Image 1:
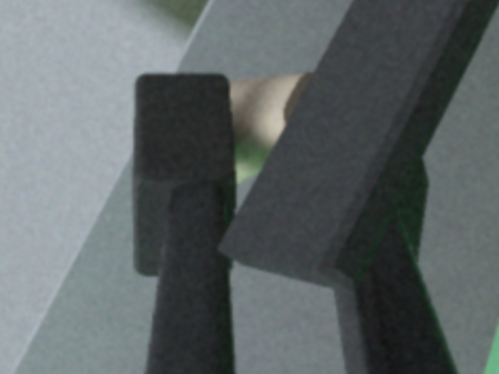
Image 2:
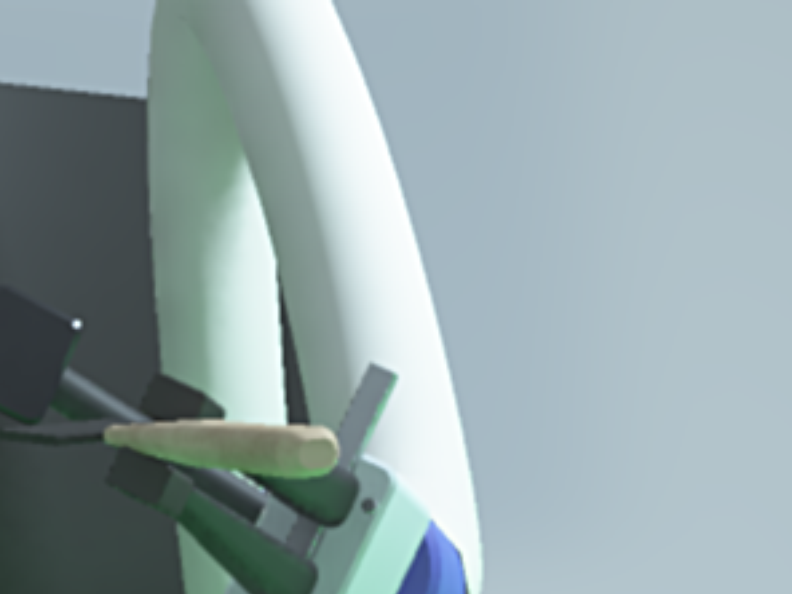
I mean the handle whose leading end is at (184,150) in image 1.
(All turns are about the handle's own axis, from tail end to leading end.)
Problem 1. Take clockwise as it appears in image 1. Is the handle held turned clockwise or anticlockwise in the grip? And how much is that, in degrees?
Clockwise, 31°
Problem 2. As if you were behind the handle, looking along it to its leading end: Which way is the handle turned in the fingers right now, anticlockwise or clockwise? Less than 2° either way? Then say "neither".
Clockwise
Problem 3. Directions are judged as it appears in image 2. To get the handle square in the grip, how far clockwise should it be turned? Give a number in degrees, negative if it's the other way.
31
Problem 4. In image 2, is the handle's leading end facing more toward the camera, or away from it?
Toward
